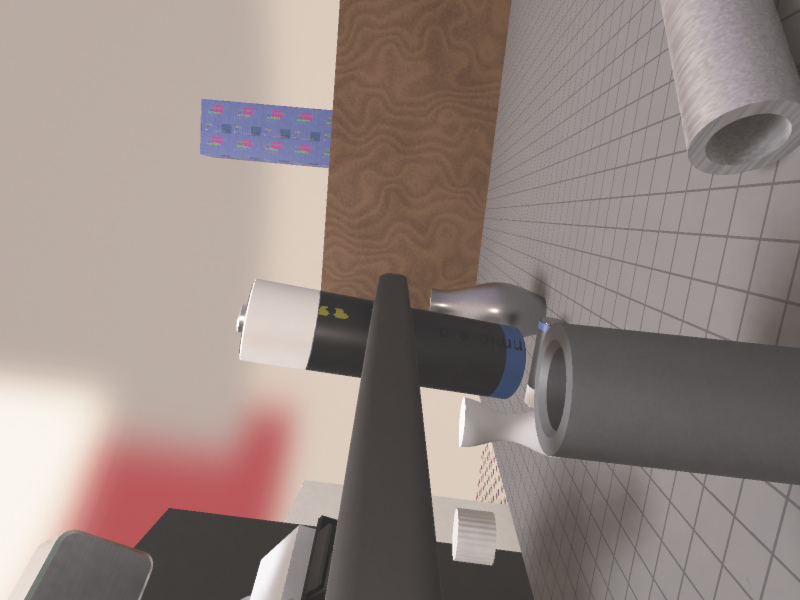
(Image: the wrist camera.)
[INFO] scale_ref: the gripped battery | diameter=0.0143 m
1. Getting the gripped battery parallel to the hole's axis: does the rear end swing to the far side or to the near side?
far side

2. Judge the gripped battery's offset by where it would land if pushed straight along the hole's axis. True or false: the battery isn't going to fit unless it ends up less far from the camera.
False

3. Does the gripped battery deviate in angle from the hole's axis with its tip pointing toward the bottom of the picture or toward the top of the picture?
down

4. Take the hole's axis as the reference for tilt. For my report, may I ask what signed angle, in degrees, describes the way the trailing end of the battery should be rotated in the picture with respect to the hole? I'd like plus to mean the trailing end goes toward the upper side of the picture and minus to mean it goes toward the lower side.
-2.7°

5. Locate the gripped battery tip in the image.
[508, 362]

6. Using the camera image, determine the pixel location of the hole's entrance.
[550, 387]

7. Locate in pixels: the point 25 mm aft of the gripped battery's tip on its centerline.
[386, 342]

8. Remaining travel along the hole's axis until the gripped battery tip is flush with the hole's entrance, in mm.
8.9 mm

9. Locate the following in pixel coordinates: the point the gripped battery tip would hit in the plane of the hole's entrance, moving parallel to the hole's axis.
[554, 367]

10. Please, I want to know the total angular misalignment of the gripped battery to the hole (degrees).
16.2
